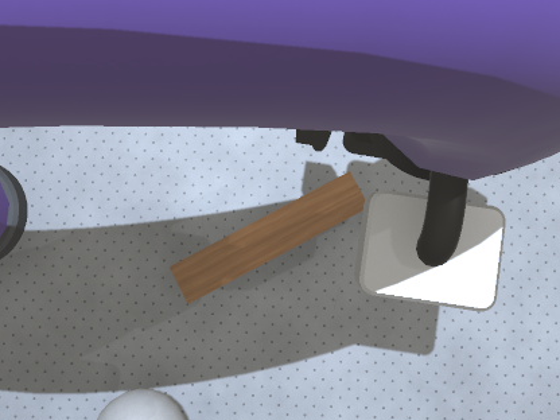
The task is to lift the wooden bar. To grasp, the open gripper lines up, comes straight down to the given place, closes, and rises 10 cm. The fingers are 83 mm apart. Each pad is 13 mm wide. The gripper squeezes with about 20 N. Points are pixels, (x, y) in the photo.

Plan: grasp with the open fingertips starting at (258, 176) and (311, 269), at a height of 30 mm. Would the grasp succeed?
No
